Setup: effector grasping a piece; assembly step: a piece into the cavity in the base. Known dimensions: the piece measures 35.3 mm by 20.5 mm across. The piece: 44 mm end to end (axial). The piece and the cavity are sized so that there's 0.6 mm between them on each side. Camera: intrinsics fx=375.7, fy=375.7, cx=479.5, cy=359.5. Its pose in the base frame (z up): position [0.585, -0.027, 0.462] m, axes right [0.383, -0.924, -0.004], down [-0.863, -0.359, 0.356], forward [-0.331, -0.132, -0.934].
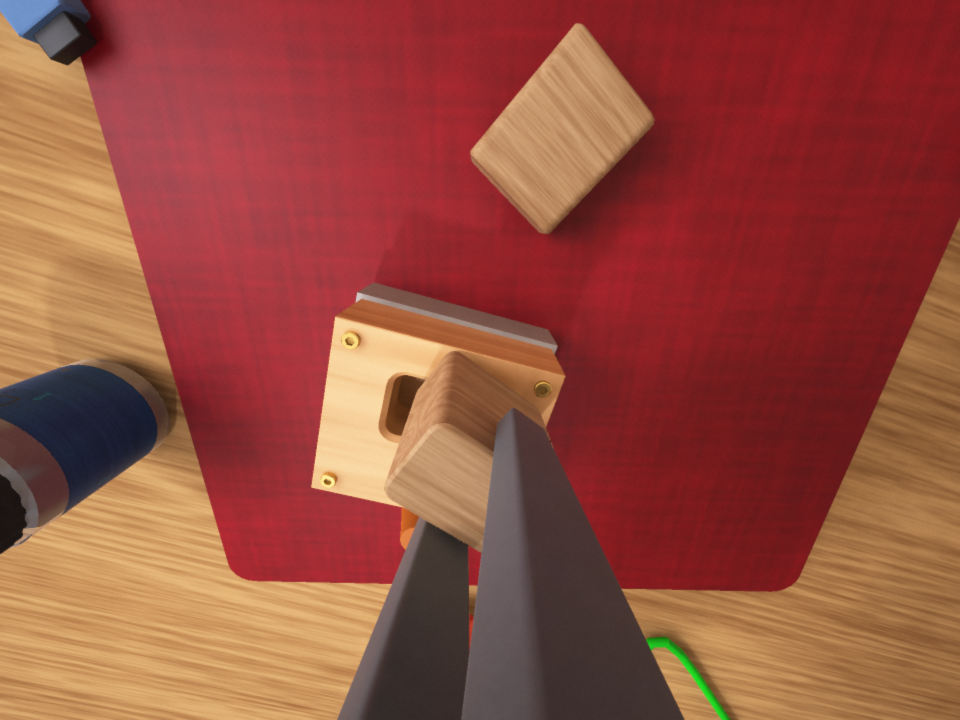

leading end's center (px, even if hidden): (479, 405)
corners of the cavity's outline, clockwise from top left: (394, 374), (512, 403), (492, 460), (381, 434)
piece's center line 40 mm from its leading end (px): (482, 491)
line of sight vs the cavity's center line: 30.3 degrees
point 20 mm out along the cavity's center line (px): (438, 458)
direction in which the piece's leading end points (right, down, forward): [-0.02, -0.33, 0.94]
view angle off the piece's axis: 25.9 degrees
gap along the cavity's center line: 0.5 mm
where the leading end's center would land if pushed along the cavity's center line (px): (479, 404)
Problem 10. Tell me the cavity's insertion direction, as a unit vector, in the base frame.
[0.00, 0.00, -1.00]
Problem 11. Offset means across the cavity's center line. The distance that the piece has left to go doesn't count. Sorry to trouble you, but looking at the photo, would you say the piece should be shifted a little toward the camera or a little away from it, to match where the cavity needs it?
away
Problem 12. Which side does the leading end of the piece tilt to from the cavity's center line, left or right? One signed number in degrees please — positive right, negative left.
-1.1
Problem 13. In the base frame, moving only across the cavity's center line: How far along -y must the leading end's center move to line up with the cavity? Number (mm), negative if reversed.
-7.5
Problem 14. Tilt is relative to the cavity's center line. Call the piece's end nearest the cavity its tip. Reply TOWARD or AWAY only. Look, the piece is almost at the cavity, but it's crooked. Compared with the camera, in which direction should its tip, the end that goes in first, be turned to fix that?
TOWARD
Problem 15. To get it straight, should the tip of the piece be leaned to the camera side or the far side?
Lean it 1.9° to the camera side.
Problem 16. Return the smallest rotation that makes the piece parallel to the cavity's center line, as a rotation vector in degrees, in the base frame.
[0, -2, 0]
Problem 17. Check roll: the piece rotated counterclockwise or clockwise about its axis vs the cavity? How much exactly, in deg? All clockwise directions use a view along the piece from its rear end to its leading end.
clockwise, 22.4 degrees
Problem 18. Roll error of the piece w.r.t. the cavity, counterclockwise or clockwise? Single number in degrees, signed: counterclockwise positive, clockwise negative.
-22.4
